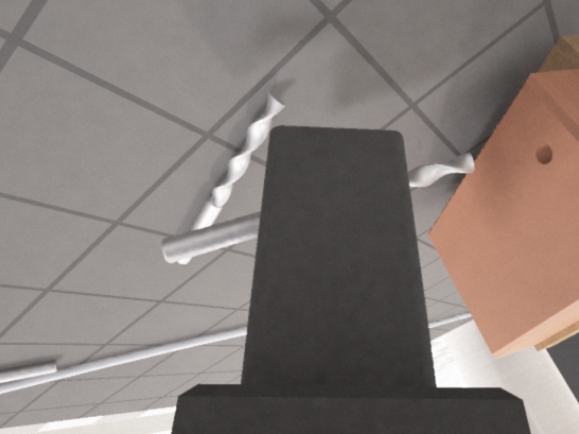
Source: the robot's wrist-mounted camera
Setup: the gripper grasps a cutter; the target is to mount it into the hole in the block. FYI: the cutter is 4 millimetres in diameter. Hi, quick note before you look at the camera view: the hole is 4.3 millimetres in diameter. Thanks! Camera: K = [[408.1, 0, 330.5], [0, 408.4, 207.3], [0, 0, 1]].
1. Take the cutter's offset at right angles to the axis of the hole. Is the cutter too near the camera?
No
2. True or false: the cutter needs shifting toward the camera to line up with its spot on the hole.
True
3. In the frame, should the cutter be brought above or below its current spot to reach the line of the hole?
Below
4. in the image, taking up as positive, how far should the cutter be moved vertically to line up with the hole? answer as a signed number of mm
-1.0 mm
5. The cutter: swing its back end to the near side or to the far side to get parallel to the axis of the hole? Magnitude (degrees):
3 degrees to the near side
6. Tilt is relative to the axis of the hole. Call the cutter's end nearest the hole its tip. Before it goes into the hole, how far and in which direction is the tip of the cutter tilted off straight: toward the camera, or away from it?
3° toward the camera
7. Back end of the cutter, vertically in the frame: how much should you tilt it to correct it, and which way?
6°, up
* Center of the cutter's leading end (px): (470,162)
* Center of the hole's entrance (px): (543,154)
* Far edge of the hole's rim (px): (535,155)
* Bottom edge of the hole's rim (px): (545,164)
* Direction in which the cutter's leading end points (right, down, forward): [0.93, -0.27, 0.25]
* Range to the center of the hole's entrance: 9.5 cm
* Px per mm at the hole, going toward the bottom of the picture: 4.9
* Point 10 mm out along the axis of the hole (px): (504,161)
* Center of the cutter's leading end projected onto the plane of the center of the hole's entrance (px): (540,150)
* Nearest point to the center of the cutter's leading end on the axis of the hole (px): (474,166)
